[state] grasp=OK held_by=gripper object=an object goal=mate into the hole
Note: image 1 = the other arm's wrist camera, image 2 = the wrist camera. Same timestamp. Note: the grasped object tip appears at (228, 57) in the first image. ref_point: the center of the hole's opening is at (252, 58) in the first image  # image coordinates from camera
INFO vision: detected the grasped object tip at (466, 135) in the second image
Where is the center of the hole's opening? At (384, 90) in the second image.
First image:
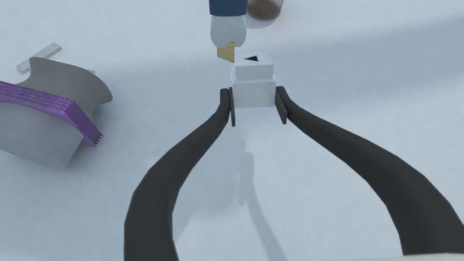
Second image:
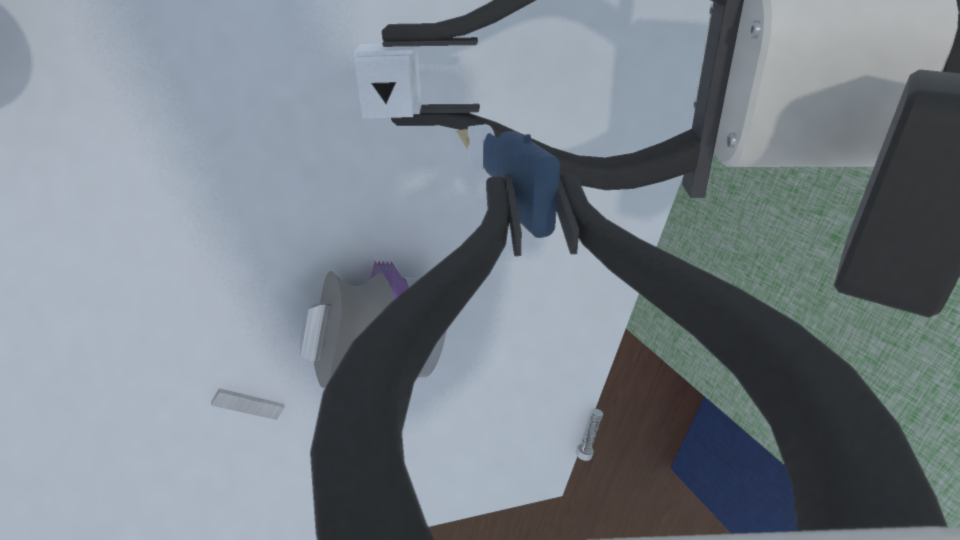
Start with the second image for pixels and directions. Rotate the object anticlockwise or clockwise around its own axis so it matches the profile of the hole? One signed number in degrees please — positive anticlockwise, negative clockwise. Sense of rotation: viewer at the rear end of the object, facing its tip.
2
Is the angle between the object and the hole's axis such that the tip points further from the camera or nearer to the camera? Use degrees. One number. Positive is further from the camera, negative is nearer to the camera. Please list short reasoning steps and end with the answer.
Tip at (466, 135)
50 mm back along its center line: (534, 190)
If it were straight, that would be at (467, 199)
The difference has a component of 20.0 px nearer to the camera
At about 3.68 px/mm, that's 20.0 / 3.68 = 5.4 mm
Its rear end leans asin(5.4 / 50) = 6° that way, so its tip points further from the camera
Answer: 6
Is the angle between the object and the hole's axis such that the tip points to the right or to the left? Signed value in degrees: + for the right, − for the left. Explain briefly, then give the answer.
Tip at (466, 135)
50 mm back along its center line: (534, 190)
If it were straight, that would be at (467, 199)
The difference has a component of 64.2 px to the right
At about 3.89 px/mm, that's 64.2 / 3.89 = 16.5 mm
Its rear end leans asin(16.5 / 50) = 19° that way, so its tip points to the left
Answer: -19
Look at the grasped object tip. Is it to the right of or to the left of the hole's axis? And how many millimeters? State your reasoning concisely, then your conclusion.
Tip at (466, 135), hole at (384, 90)
Gap along the axis ≈ 11.5 mm
Pushed straight in, it lands at (466, 125)
Its miss has a component of 87.7 px to the right
Scale that way ≈ 2.99 px/mm
Offset = 87.7 / 2.99 = 29.3 mm
Answer: 29.3 mm right
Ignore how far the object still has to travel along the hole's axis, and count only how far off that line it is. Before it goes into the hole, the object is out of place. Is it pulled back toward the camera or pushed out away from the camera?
Pushed out
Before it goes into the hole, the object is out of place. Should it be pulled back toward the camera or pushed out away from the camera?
Pulled back
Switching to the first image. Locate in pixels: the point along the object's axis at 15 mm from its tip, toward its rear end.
(228, 23)
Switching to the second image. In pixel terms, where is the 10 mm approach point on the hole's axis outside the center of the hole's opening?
(380, 98)
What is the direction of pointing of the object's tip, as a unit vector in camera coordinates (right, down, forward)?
[-0.37, -0.47, 0.80]
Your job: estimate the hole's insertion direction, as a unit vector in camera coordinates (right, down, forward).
[-0.02, -0.52, 0.85]
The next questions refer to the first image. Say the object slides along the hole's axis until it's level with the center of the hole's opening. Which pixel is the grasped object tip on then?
(229, 83)
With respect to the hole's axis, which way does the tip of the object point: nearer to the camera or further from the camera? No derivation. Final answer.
further
